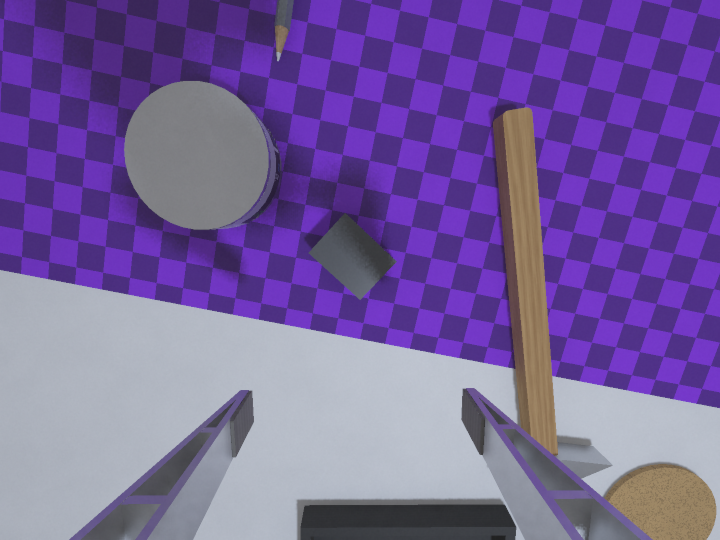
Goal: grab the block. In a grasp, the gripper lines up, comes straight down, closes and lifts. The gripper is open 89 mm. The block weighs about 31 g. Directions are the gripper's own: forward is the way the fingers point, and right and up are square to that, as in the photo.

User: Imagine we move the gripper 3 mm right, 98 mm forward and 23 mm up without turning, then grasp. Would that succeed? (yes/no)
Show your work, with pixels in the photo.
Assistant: Open fingertips: (298, 299) and (423, 298)
Their height above the table: 10 mm
Way in: clear.
The fingers overlap it by 10 mm from their tips.
They meet a corner or a slope.
That's too steep for friction to hold.
Answer: no

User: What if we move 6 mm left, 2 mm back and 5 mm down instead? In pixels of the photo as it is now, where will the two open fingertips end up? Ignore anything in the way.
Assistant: (238, 419) and (448, 417)

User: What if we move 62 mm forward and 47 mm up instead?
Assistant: (281, 273) and (432, 273)

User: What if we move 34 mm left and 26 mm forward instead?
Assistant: (201, 377) and (378, 376)

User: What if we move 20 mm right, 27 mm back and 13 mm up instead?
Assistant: (287, 414) and (546, 412)
